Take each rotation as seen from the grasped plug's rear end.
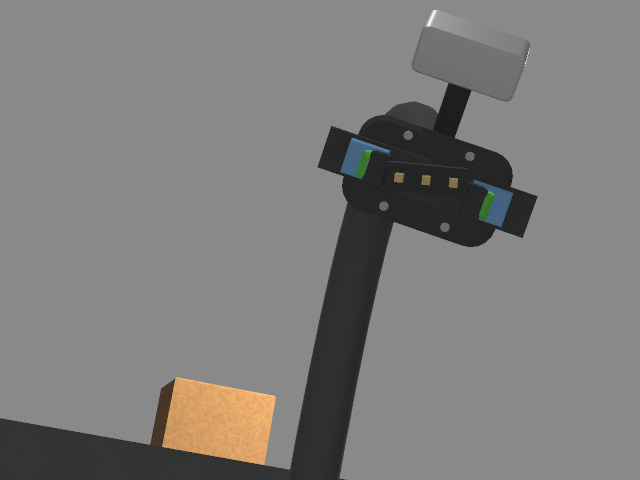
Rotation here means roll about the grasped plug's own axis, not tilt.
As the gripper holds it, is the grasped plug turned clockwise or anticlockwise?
clockwise
